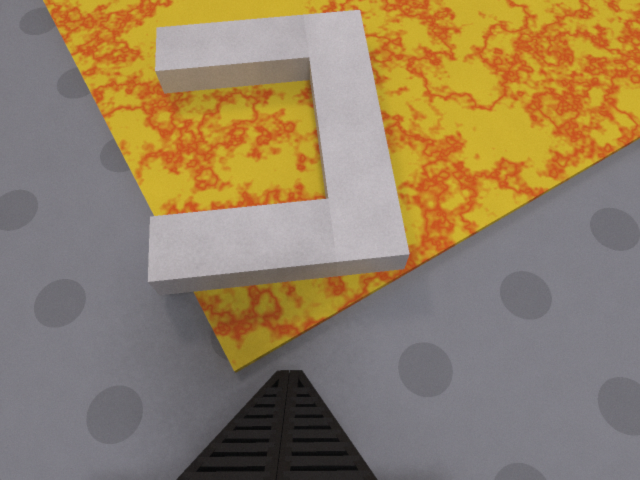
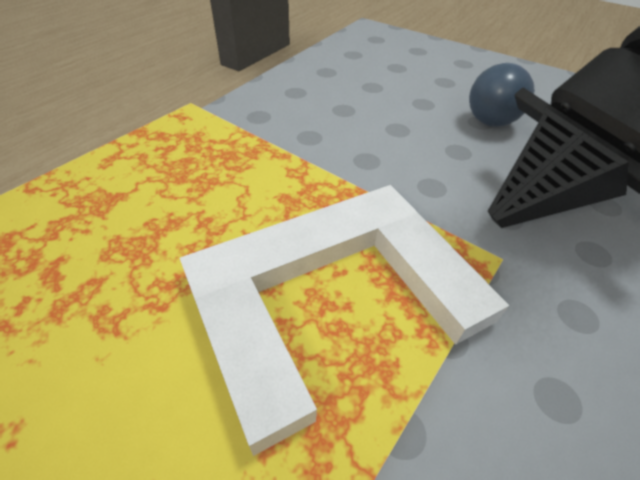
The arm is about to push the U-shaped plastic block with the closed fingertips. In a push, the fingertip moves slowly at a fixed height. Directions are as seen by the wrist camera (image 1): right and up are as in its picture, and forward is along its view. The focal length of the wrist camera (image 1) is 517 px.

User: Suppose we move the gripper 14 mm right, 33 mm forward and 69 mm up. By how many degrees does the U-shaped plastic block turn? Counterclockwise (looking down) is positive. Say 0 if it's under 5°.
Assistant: 10
